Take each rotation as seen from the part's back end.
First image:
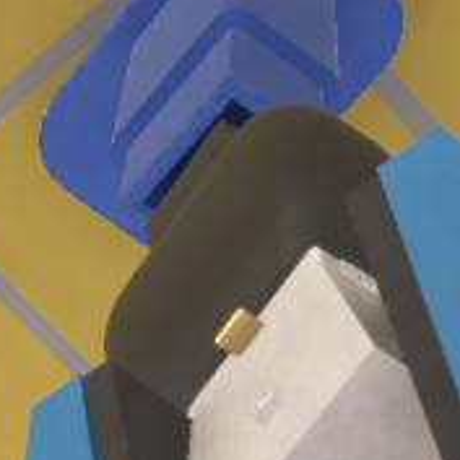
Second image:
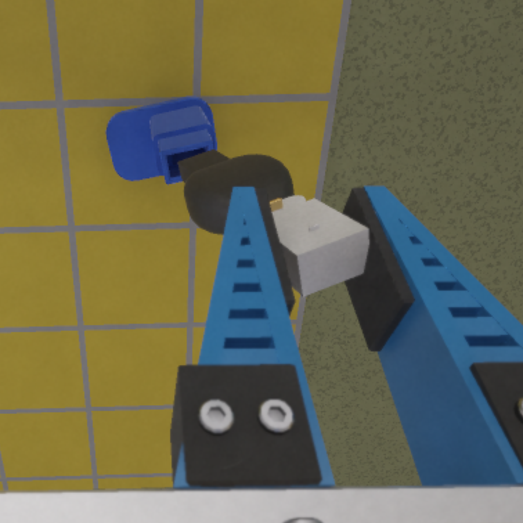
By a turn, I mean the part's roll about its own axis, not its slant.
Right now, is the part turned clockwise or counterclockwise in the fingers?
Counterclockwise
